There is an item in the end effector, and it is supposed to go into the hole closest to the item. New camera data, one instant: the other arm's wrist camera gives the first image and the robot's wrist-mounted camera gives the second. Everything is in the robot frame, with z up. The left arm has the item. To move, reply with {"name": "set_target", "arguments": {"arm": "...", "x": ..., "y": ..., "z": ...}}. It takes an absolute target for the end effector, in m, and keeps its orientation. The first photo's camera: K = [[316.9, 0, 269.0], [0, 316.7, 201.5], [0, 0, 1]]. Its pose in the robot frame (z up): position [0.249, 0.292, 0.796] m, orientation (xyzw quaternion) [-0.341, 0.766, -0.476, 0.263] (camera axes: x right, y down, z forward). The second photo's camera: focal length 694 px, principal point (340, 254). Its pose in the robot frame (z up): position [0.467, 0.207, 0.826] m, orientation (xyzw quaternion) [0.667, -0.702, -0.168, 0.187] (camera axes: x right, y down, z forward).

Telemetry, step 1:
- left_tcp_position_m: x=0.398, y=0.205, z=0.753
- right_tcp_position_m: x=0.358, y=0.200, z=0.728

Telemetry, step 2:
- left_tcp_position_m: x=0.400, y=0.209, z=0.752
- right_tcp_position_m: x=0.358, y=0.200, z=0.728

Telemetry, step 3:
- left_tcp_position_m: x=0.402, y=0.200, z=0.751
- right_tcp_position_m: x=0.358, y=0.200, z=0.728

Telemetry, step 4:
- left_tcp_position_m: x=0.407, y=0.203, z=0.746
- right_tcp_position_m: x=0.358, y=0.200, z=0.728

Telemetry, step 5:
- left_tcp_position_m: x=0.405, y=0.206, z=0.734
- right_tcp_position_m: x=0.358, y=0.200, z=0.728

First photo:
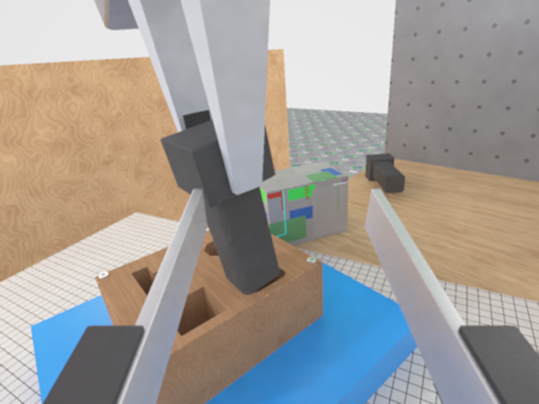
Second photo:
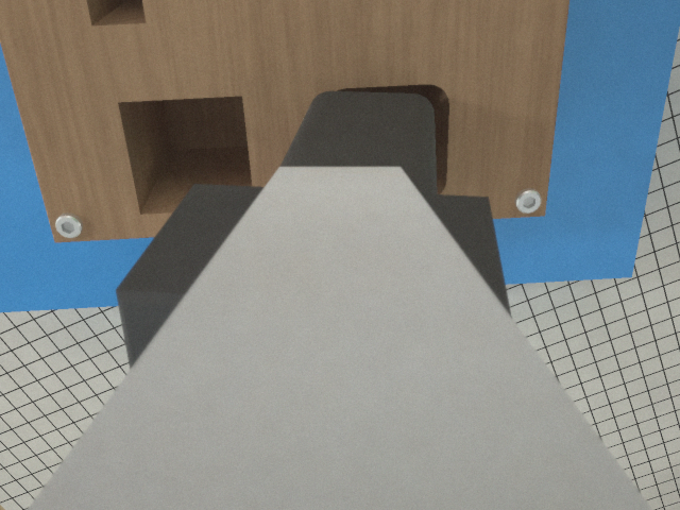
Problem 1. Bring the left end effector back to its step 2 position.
{"name": "set_target", "arguments": {"arm": "left", "x": 0.400, "y": 0.209, "z": 0.752}}
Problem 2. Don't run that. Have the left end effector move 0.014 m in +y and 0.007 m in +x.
{"name": "set_target", "arguments": {"arm": "left", "x": 0.412, "y": 0.220, "z": 0.734}}
